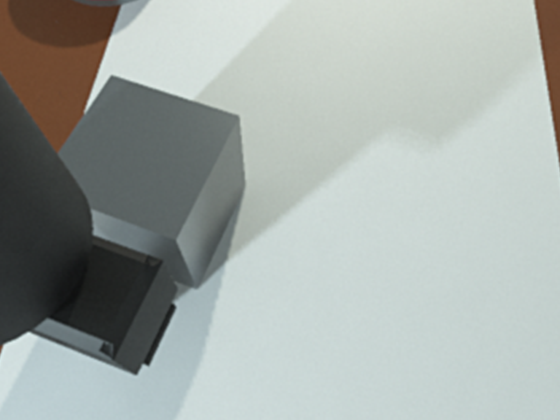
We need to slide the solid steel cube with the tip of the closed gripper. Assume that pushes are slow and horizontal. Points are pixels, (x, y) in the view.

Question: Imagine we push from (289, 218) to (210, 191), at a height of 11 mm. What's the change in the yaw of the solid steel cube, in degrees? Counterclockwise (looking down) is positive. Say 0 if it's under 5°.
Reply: 20
